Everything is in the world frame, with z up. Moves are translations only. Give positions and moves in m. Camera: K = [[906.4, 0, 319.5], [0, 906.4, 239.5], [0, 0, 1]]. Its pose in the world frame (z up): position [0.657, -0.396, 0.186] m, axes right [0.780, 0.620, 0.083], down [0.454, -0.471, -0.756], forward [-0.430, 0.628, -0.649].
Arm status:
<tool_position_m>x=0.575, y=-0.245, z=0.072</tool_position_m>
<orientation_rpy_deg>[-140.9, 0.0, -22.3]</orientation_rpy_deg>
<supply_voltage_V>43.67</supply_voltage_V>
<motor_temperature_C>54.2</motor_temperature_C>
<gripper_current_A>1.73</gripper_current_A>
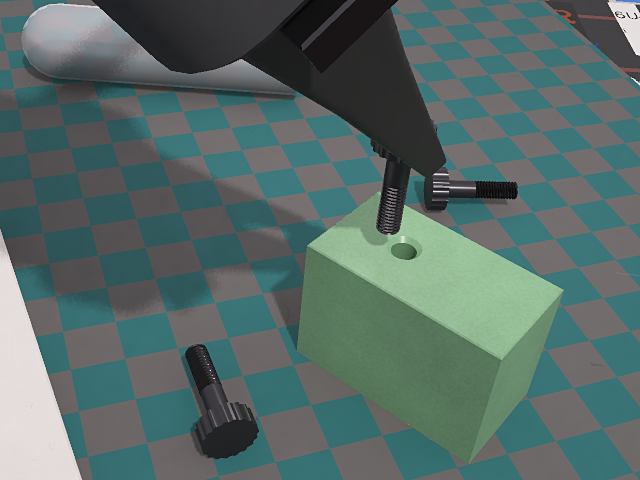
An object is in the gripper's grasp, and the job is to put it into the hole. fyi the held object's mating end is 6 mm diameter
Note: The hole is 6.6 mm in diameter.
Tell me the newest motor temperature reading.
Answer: 54.2 C
